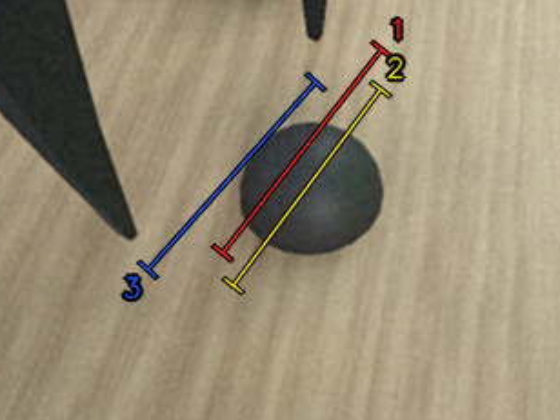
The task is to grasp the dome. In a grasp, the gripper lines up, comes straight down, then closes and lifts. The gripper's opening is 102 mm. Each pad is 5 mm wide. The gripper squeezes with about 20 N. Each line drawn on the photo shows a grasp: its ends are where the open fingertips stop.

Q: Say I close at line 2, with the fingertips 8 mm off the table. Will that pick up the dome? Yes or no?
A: Yes
